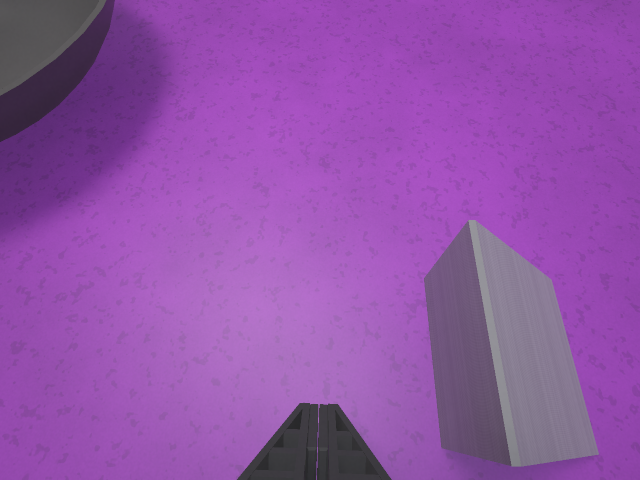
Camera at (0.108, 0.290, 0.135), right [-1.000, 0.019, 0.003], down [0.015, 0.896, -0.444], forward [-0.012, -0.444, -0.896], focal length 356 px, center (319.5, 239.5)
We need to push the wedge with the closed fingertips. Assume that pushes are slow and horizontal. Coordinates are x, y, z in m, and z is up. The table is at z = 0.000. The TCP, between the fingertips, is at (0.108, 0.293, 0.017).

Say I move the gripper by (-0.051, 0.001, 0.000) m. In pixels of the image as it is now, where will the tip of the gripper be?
(493, 426)

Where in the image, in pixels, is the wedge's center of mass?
(500, 348)

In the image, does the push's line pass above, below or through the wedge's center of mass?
Below it

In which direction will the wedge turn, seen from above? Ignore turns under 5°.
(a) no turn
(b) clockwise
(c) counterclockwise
c
